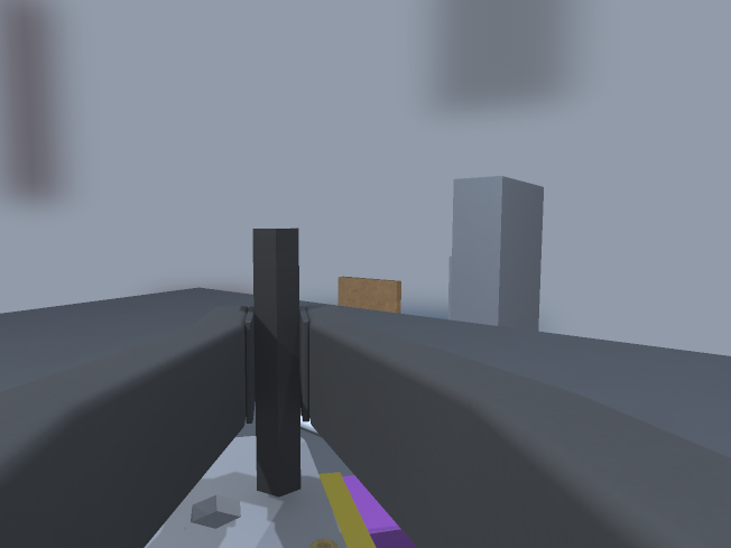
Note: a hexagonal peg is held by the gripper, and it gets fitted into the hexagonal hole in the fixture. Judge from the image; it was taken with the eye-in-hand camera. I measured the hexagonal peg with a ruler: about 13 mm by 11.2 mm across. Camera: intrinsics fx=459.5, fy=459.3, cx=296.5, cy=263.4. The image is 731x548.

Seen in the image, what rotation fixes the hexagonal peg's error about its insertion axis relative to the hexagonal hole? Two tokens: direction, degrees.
anticlockwise 7
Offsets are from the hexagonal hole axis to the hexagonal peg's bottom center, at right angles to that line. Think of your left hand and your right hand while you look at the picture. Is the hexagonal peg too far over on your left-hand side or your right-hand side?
It's too far over on the right-hand side.
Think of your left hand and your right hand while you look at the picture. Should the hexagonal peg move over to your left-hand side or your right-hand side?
It should move over to the left-hand side.
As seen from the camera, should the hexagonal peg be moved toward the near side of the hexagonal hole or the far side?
near
